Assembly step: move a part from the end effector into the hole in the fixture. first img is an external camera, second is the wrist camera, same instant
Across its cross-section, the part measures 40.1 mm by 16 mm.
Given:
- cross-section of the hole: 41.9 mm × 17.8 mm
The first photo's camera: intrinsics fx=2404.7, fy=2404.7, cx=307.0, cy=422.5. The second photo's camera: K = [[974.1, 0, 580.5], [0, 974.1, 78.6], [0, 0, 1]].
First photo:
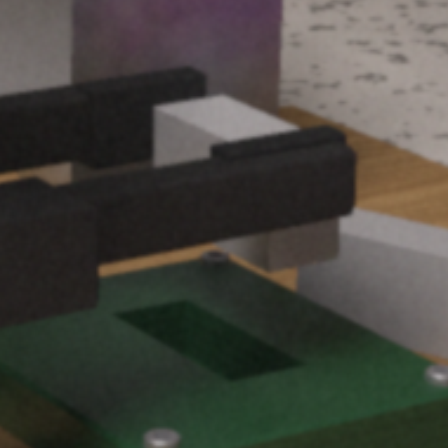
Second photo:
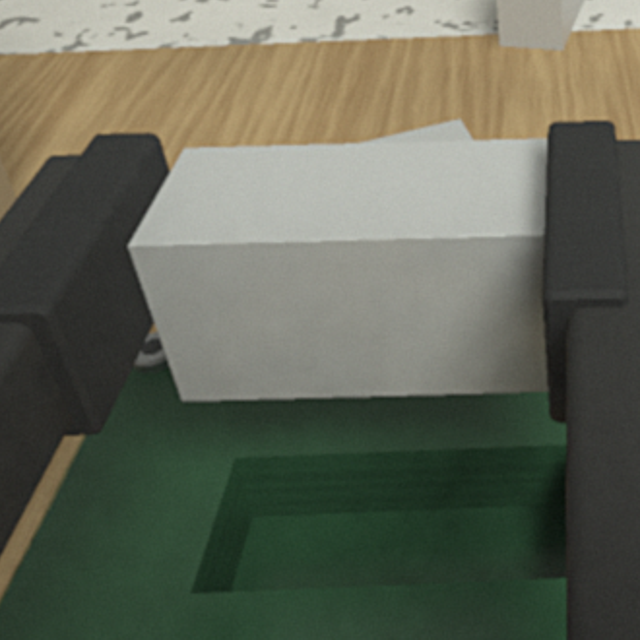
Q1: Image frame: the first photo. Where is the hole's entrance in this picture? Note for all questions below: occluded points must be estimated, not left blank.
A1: (207,338)
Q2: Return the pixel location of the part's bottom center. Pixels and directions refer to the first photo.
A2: (244,236)
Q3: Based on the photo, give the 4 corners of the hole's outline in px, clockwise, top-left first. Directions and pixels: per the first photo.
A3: (111,314), (186,299), (307,365), (229,382)
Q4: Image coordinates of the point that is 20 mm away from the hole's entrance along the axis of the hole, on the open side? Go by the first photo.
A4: (209,241)
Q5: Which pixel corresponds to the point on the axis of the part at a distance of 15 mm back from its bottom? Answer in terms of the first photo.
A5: (245,161)
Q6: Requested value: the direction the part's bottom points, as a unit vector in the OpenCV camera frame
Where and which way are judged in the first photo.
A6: [-0.02, 0.92, 0.40]
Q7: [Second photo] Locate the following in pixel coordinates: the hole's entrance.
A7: (393,513)
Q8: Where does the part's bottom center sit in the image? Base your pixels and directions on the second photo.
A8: (381,340)
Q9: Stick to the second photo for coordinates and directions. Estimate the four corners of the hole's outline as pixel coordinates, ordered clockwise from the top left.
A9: (235,457), (570,444), (573,577), (190,593)
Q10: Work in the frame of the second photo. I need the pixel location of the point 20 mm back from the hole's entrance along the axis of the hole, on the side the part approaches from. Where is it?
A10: (371,394)
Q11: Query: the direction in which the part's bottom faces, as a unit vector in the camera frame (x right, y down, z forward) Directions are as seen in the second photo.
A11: [0.02, 0.85, 0.52]
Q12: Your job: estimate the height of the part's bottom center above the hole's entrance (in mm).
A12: 19.6
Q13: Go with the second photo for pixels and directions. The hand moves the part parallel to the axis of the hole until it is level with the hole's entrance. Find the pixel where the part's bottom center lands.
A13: (400,455)
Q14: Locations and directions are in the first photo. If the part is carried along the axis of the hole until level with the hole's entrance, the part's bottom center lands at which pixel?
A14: (241,331)
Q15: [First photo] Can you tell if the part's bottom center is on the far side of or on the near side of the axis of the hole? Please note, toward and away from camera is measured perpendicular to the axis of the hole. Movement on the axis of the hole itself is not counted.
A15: Far side
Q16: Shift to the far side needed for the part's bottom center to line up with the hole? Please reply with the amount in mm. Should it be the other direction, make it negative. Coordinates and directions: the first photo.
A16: -4.8
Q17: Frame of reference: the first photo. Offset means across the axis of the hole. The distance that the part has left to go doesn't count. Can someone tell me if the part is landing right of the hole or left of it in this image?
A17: It's landing right of it.
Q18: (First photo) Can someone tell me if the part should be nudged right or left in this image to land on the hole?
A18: It should be nudged left.
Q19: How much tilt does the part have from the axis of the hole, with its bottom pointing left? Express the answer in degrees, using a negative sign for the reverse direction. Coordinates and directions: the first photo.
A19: -1
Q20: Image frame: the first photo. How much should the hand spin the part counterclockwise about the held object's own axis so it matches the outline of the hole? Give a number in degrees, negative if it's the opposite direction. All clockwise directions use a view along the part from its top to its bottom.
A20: 1
